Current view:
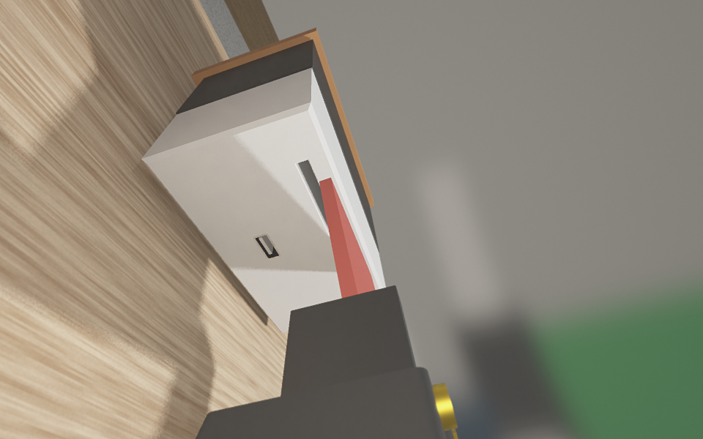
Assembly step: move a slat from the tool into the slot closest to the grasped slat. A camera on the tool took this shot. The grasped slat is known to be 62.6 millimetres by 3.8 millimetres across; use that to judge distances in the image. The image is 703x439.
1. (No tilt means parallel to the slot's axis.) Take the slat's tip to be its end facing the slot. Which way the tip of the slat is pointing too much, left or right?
It points too much to the left.
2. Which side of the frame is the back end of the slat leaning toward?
Right
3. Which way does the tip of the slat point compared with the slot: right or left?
Left
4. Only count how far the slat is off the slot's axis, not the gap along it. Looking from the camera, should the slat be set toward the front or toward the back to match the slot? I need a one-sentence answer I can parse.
It should be set toward the back.
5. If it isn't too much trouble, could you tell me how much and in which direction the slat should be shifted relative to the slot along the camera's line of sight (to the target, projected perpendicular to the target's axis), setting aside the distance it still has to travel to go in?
2.2 mm away from the camera
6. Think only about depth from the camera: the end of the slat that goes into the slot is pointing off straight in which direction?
Toward the camera
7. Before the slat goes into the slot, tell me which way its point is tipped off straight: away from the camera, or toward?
Toward
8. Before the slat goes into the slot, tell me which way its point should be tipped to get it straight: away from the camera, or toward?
Away
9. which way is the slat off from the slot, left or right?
right
